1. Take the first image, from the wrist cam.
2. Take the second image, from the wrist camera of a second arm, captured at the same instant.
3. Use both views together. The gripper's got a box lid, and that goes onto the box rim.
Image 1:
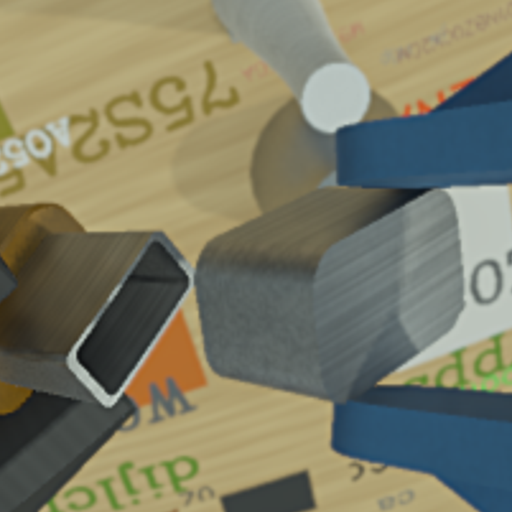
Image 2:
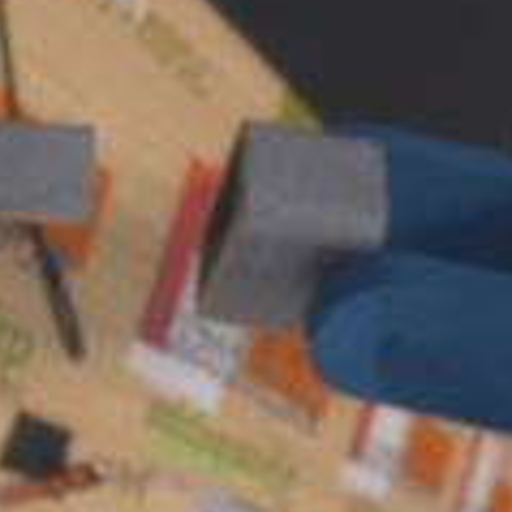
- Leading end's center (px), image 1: [279, 278]
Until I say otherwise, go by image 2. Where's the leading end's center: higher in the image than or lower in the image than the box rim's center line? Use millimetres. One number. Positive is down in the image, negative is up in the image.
3.2
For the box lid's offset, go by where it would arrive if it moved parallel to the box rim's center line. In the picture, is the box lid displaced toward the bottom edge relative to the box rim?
Yes
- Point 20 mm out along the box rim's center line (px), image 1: [264, 329]
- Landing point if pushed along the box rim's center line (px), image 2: [83, 210]
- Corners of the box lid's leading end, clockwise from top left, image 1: [185, 248], [338, 177], [356, 304], [207, 390]
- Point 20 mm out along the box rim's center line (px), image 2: [285, 197]
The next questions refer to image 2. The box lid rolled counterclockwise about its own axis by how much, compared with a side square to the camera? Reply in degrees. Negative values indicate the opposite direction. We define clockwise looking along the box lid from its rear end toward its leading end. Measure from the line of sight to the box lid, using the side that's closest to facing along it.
-35
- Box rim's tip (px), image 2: [88, 179]
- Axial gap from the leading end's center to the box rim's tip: 14.7 mm
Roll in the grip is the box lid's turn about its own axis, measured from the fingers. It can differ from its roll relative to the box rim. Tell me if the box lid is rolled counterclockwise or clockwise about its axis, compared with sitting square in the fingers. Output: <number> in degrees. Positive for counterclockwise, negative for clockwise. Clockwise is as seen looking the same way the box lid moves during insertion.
18
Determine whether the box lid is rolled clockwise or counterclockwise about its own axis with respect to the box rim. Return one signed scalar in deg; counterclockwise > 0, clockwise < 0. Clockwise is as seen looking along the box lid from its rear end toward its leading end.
-31
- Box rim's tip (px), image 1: [135, 317]
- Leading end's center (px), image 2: [218, 222]
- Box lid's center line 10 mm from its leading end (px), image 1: [357, 287]
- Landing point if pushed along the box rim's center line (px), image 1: [186, 276]
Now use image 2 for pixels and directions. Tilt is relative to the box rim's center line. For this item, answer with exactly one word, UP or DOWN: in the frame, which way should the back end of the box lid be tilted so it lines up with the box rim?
UP
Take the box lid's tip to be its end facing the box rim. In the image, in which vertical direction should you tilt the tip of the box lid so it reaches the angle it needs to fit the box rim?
Down
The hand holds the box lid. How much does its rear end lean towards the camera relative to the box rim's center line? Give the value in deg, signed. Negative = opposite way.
1
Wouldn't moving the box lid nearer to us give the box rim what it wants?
Yes
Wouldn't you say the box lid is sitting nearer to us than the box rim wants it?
No
